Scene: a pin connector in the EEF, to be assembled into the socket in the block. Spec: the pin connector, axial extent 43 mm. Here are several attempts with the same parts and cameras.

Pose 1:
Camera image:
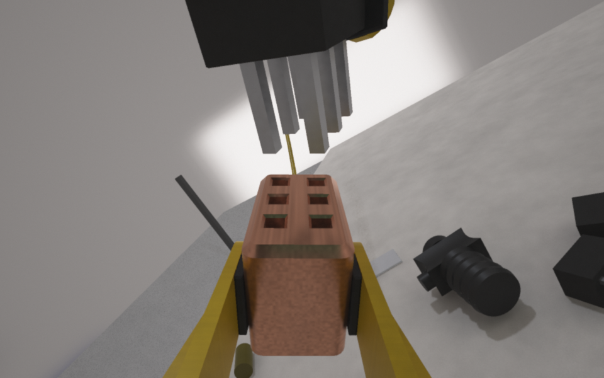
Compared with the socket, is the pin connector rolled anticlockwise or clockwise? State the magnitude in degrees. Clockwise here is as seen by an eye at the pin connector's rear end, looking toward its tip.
22° clockwise
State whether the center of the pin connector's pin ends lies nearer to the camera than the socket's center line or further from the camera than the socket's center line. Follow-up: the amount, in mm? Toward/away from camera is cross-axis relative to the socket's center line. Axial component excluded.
0.7 mm further
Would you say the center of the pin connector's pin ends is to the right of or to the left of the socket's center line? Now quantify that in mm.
3.6 mm right
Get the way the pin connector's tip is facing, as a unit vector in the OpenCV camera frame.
[0.18, 0.86, 0.49]

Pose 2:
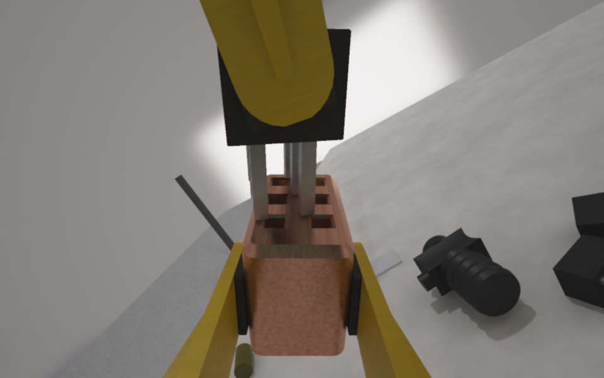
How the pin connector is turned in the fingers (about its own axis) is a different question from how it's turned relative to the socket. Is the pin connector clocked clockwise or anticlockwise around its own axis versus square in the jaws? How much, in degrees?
0°
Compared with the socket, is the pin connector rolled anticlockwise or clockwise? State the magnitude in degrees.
12° anticlockwise
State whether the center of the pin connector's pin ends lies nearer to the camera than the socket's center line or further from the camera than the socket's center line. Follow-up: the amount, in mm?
2.6 mm further
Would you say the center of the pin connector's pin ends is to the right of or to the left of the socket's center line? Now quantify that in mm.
6.1 mm left
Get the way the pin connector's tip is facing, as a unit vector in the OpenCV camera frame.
[-0.01, 0.90, 0.43]

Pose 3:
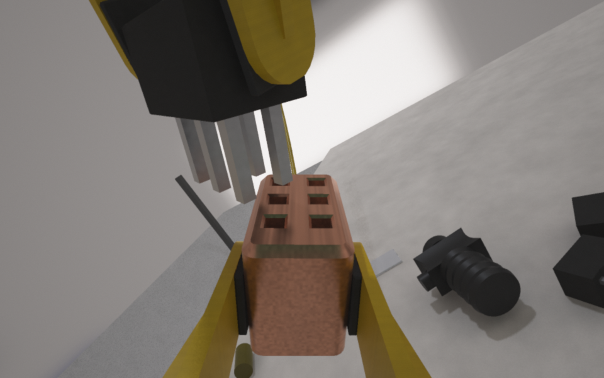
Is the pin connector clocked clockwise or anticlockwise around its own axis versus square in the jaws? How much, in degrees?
9° clockwise
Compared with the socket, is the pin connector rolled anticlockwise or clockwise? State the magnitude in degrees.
43° anticlockwise
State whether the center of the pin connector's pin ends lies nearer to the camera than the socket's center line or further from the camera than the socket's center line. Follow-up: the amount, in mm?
2.4 mm further
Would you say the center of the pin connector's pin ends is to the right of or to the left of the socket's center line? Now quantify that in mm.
16.2 mm left
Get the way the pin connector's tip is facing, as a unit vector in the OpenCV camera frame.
[0.14, 0.91, 0.40]

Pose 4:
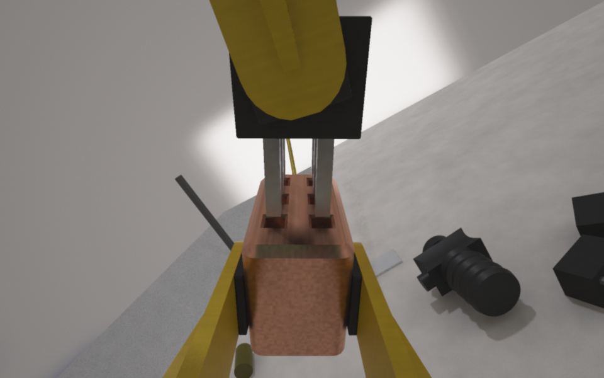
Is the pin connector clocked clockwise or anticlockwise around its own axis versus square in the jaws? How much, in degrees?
0°
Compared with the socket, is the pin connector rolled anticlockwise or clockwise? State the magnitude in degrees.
0°
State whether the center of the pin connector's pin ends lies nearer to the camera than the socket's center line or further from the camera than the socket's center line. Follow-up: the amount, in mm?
0.0 mm
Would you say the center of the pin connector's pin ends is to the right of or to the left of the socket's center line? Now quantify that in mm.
0.0 mm
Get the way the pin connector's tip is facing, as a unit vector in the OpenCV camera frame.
[-0.01, 0.90, 0.43]
